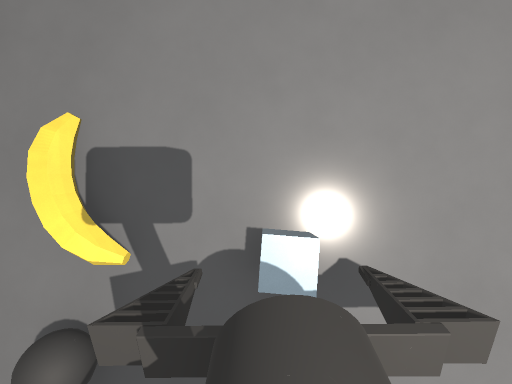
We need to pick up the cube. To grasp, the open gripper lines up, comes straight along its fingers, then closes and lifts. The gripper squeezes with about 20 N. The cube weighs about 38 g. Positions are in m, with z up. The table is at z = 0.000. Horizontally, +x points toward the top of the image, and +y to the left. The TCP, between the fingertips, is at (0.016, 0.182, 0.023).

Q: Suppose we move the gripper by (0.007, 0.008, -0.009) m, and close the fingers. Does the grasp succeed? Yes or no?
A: Yes
